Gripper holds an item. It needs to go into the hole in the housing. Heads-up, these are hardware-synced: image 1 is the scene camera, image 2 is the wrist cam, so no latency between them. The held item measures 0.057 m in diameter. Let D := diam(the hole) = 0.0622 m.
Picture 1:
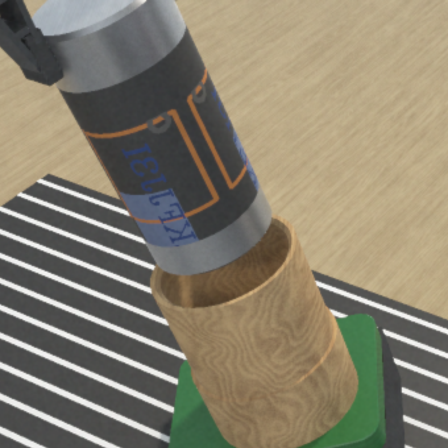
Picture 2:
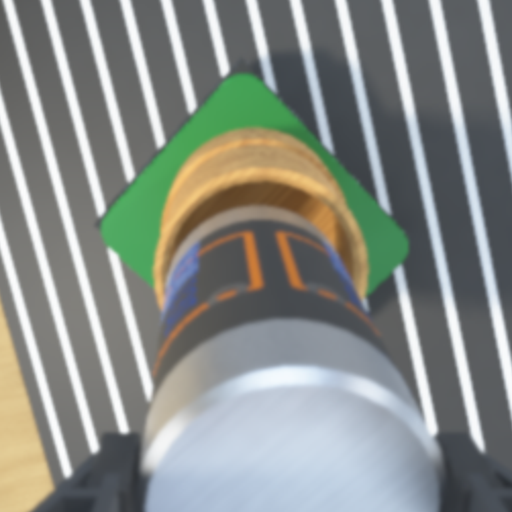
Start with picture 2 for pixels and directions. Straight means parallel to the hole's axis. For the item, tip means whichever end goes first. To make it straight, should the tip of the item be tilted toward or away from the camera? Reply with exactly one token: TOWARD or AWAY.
AWAY
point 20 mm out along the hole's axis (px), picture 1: (206, 224)
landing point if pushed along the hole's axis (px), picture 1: (223, 255)
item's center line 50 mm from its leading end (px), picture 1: (167, 144)
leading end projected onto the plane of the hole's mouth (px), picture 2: (254, 283)
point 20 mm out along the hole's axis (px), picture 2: (263, 296)
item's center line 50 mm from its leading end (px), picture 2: (266, 359)
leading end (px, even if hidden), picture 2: (255, 293)
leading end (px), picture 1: (214, 236)
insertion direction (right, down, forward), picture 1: [0.28, 0.70, 0.65]
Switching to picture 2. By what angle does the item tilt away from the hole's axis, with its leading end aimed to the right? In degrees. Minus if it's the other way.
-1
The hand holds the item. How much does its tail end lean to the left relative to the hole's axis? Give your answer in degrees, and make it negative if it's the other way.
-1
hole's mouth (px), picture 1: (222, 259)
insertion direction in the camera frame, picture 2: [0.00, -0.41, 0.91]
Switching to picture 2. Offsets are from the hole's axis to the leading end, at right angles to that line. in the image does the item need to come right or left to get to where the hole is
right
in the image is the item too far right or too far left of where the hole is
too far left
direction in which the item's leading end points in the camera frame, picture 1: [0.32, 0.70, 0.64]
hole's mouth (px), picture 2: (260, 277)
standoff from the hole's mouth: 11 mm
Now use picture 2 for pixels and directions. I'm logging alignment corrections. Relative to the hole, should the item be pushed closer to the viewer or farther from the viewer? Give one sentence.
It should be pushed closer to the viewer.
